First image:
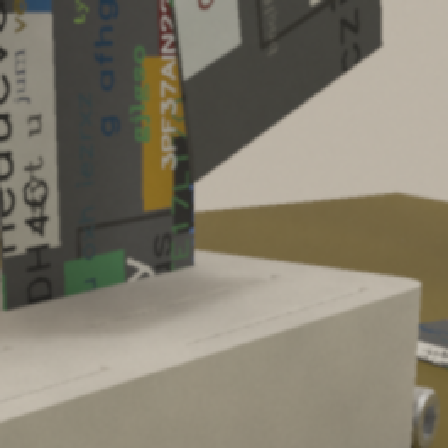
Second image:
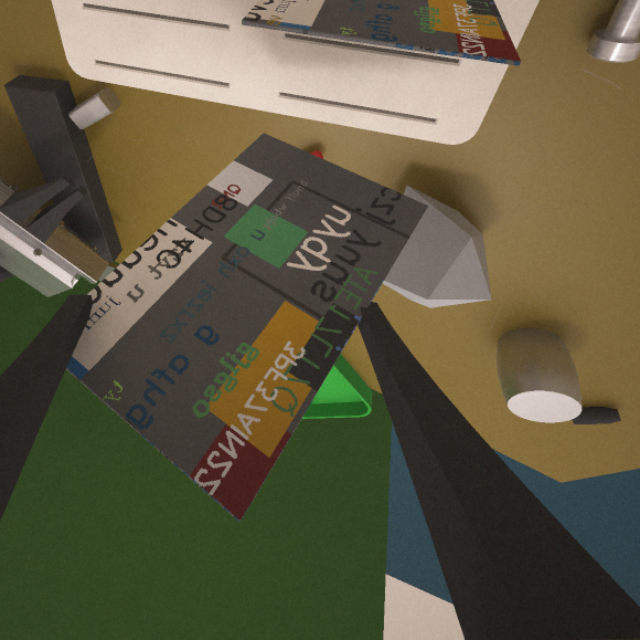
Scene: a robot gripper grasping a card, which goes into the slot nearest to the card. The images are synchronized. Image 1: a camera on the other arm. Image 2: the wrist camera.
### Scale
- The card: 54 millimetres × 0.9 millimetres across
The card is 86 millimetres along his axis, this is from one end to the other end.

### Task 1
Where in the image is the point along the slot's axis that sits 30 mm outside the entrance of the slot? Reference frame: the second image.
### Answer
(345, 154)

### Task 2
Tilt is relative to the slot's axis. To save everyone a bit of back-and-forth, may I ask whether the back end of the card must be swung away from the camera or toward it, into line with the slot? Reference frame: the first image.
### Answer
Away

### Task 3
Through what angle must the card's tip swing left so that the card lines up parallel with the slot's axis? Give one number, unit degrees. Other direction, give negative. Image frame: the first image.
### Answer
5

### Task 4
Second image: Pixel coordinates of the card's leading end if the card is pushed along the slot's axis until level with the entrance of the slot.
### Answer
(351, 112)

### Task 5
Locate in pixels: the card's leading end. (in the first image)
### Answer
(293, 110)

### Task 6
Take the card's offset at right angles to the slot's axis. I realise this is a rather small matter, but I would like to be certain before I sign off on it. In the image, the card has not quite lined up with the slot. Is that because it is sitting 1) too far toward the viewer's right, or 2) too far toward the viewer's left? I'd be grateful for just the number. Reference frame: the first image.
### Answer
1

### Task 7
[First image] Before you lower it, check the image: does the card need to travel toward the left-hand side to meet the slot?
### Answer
Yes

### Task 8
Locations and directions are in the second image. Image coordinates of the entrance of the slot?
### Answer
(355, 107)

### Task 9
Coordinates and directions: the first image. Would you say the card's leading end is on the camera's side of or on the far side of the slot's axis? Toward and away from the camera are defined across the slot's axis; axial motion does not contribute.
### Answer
camera's side

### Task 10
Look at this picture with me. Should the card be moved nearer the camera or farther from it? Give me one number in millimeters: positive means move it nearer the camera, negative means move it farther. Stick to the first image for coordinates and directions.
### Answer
-1.8 mm

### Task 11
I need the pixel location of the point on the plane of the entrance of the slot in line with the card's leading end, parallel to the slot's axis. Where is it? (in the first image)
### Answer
(287, 315)

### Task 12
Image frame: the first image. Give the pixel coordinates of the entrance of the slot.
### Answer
(281, 313)

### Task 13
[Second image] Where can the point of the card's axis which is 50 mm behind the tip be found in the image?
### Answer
(238, 286)

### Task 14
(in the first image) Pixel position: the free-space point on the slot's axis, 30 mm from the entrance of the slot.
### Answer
(285, 134)

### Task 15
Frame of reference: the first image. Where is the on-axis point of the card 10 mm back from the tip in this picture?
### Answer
(289, 50)

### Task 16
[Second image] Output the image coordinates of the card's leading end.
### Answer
(339, 167)

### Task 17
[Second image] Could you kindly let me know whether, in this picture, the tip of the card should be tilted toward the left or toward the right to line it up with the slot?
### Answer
The tip should be tilted toward the left.

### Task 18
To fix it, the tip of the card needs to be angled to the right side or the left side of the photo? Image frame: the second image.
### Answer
It needs to be angled to the left side.
